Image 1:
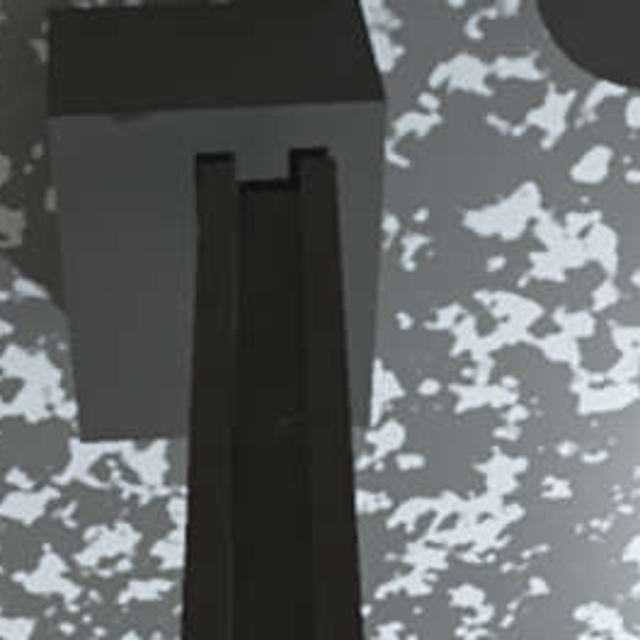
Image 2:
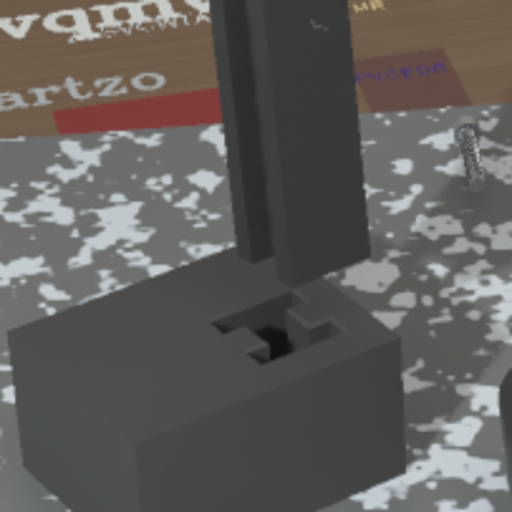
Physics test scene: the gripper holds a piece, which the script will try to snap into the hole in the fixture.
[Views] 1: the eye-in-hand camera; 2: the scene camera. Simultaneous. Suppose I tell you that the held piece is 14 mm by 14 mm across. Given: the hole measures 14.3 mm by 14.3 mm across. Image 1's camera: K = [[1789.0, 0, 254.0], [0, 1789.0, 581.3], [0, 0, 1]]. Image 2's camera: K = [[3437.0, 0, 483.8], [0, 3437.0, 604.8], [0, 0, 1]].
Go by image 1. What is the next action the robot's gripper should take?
Swing the piece's rear end 5° right, pivoting on its tip. Twist it 3° clockwise, as seen from its rear end. Shift the piece 1 mm left and 5 mm away from the camera. Then push it straight in.
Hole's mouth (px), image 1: (260, 208)
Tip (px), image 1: (271, 218)
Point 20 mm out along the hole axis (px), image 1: (277, 315)
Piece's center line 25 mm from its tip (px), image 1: (272, 363)
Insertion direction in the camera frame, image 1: [-0.08, -0.70, 0.71]
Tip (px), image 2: (304, 256)
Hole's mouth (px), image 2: (277, 325)
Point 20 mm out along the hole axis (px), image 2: (269, 207)
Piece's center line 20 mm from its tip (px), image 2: (291, 131)
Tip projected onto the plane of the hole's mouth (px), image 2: (307, 314)
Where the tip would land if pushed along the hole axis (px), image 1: (262, 168)

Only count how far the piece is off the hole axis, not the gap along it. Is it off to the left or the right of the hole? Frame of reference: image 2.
right

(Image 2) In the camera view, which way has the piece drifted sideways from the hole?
To the right
